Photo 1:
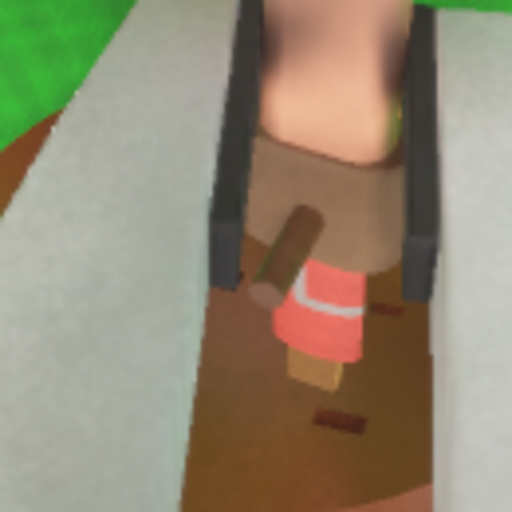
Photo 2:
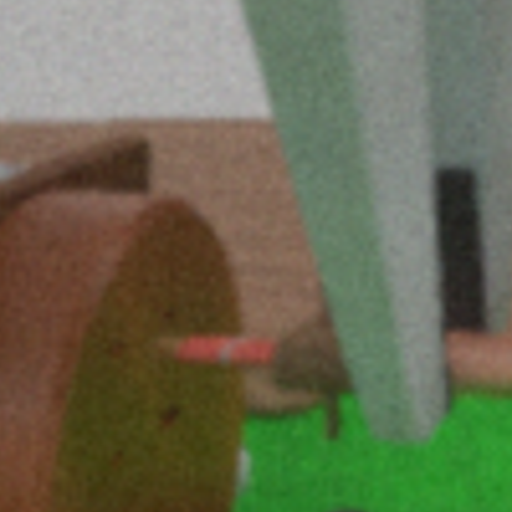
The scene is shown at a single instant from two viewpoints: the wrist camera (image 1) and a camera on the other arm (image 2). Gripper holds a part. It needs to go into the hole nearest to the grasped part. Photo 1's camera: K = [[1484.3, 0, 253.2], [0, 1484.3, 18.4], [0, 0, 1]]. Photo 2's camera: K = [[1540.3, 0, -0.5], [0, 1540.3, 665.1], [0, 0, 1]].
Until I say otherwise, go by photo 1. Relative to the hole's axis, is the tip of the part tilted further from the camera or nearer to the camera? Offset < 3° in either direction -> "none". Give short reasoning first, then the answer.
If it were straight, the part would be seen about 45° from end-on
It's seen about 37° from end-on
Its back end leans 45 - 37 = 8° nearer to the camera, so its tip points further from the camera
Answer: Further

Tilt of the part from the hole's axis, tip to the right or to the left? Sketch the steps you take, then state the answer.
Tip at [314, 377]
30 mm back along its center line: [328, 135]
If it were straight, that would be at [287, 105]
The difference has a component of 37.8 px to the right
At about 12.78 px/mm, that's 37.8 / 12.78 = 3.0 mm
Its back end leans asin(3.0 / 30) = 6° that way, so its tip points to the left
Answer: Left

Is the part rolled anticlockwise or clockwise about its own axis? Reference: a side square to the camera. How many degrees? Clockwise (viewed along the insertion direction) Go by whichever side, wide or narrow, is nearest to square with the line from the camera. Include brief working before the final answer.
Across its tip, its midline runs from [290, 369] to [337, 386]
Square to the camera, that would run from [288, 375] to [339, 379]
So it's rolled about 19° clockwise
Answer: Clockwise, 19°
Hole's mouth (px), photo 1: [339, 421]
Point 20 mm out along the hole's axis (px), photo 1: [325, 254]
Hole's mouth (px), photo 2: [117, 348]
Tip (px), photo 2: [160, 346]
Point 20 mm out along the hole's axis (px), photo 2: [262, 364]
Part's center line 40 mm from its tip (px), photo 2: [456, 364]
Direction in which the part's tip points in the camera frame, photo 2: [-0.80, -0.17, 0.57]
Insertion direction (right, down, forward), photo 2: [-0.88, -0.19, 0.43]
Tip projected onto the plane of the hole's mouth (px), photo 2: [123, 342]
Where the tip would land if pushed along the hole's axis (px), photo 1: [318, 418]
